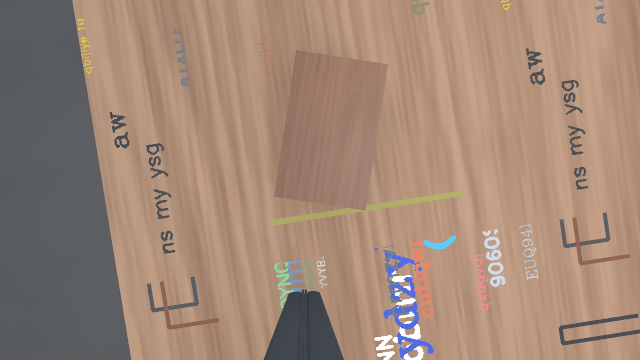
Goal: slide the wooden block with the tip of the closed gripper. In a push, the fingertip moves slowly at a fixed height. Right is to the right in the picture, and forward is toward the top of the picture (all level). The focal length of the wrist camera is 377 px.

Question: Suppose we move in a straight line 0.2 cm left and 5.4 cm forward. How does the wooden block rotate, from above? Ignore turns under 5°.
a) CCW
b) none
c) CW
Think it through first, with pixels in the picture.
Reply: The push goes from (304, 300) to (299, 156).
In the picture, it goes mostly up.
The center of mass is at (329, 134).
The push's line passes left of the center of mass.
Pushing up, left of the center of mass, turns it clockwise.
Answer: c
